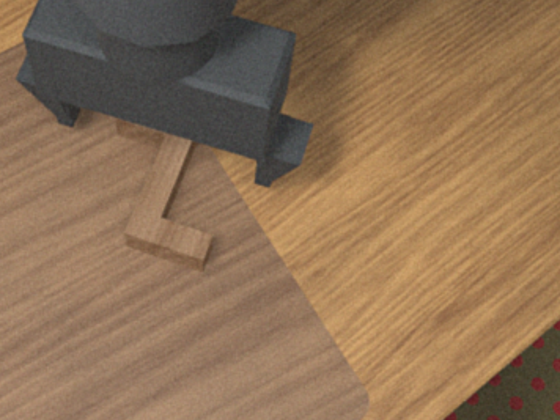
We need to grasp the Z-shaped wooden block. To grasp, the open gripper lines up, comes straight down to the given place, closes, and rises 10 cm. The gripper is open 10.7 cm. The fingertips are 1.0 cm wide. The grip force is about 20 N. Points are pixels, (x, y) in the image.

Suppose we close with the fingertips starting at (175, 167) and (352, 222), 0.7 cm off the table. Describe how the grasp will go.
A finger hits the Z-shaped wooden block on the way in.
